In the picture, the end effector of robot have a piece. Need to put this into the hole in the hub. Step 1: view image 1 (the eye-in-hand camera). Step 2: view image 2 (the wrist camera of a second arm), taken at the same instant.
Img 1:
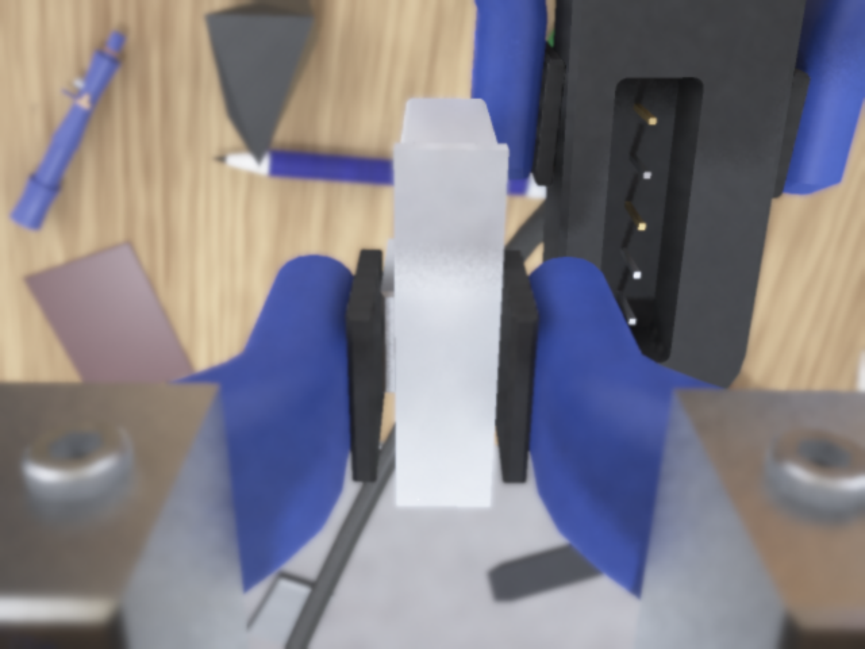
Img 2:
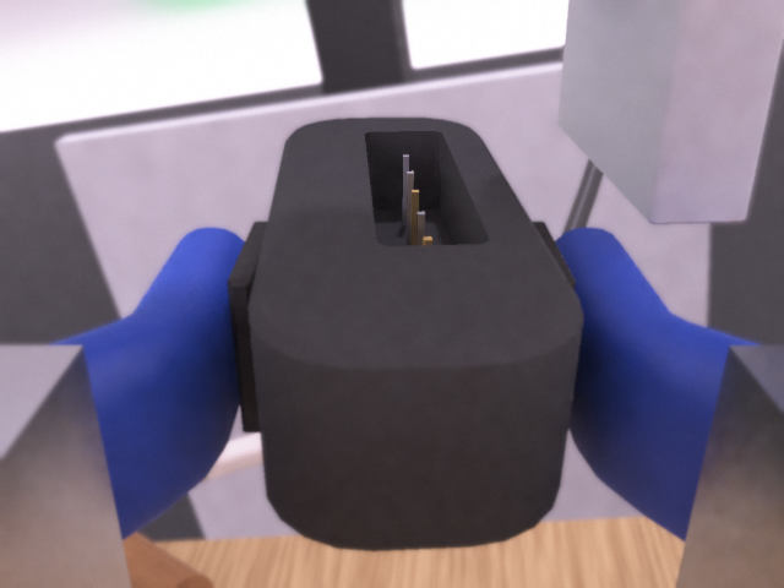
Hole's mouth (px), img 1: (644, 230)
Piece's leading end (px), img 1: (443, 244)
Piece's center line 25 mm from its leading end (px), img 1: (446, 345)
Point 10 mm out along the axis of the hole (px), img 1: (665, 263)
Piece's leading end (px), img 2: (634, 165)
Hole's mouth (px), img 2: (415, 176)
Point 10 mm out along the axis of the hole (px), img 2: (417, 75)
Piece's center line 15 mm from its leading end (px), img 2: (654, 11)
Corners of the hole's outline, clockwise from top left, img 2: (364, 131), (441, 130), (491, 243), (377, 246)
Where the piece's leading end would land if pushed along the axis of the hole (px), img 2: (633, 168)
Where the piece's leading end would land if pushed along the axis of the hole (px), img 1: (443, 243)

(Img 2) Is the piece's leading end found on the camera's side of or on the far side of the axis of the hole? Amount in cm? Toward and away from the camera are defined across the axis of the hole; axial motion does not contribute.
Far side, 0.70 cm

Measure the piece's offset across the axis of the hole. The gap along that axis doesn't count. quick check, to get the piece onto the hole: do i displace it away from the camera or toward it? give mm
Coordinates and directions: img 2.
toward the camera, 7.0 mm

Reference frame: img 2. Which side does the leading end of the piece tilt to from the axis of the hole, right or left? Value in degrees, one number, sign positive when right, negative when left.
1

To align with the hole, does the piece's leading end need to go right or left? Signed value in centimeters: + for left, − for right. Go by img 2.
2.17

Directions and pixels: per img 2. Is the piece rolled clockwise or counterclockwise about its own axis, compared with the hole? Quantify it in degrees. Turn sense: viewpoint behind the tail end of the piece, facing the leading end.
Clockwise, 1°

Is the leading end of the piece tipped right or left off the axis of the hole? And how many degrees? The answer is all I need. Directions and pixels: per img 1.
Left, 1°

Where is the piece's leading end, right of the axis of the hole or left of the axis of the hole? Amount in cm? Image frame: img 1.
Left, 2.20 cm
